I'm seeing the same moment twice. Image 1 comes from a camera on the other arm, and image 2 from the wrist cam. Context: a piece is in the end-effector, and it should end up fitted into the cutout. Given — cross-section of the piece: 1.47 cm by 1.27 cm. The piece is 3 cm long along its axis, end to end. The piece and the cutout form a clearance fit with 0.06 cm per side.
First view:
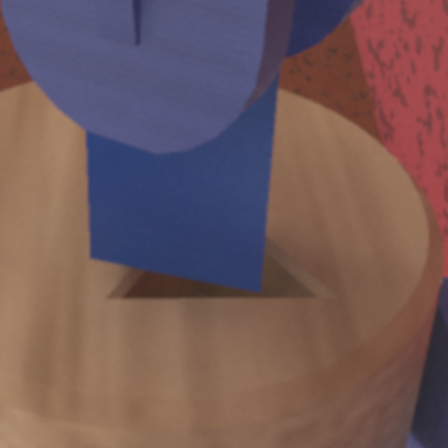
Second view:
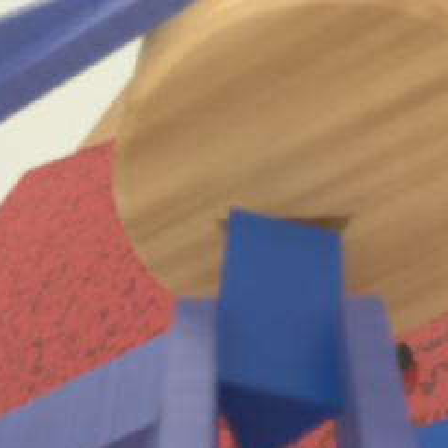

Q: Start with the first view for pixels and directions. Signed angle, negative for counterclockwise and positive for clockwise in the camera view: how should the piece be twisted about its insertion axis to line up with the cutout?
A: -18°
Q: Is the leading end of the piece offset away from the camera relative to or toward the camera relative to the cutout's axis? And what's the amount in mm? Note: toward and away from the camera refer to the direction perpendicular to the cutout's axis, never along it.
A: toward, 0.6 mm
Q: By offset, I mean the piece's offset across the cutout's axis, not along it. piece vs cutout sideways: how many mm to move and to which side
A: 2.7 mm, right
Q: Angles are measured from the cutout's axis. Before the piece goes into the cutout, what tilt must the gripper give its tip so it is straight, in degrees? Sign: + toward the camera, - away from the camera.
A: +2°
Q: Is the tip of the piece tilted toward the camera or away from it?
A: away
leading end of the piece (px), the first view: (185, 243)
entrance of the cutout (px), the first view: (215, 255)
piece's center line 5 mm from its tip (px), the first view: (187, 198)
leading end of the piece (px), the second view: (277, 246)
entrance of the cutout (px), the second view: (289, 252)
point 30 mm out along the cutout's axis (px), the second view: (294, 424)
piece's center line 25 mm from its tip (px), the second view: (269, 387)
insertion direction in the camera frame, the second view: [0.01, -0.52, 0.86]
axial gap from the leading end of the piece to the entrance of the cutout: 1.6 mm
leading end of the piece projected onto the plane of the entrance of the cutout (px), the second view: (276, 238)
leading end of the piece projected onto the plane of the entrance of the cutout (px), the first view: (185, 257)
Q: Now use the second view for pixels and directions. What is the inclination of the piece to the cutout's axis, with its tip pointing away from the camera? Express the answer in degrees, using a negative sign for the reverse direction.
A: 0
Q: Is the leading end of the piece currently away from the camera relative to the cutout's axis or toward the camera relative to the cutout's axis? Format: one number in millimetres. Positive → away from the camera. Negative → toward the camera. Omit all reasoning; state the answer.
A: -2.2
